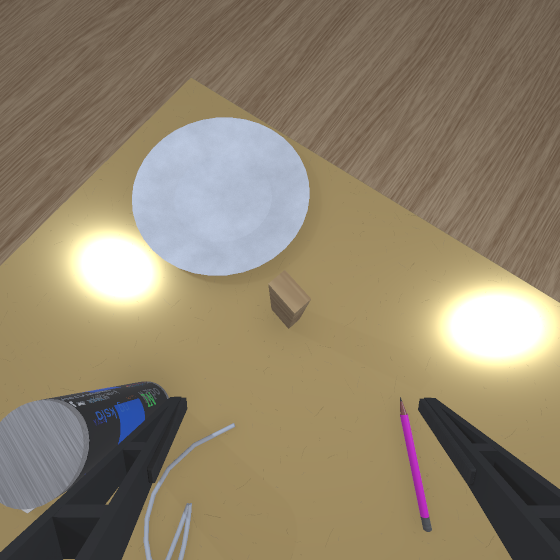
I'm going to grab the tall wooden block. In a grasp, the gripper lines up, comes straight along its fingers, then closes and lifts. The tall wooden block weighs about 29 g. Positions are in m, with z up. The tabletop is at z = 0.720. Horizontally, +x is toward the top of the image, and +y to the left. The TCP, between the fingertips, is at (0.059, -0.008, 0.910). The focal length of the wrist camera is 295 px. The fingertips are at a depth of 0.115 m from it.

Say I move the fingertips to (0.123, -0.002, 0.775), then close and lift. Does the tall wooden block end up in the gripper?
Yes
